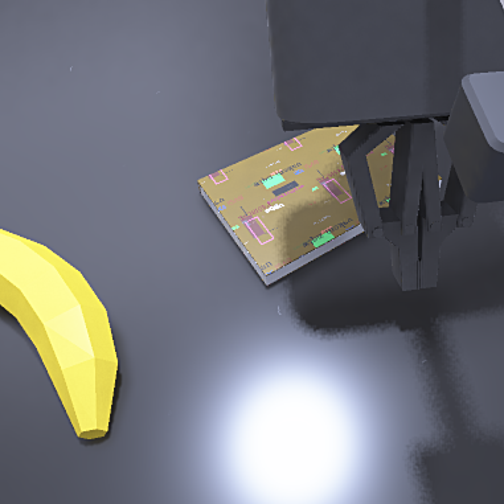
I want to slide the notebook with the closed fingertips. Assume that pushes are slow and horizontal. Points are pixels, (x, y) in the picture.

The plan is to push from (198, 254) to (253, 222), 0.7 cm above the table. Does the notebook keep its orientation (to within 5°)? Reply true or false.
true
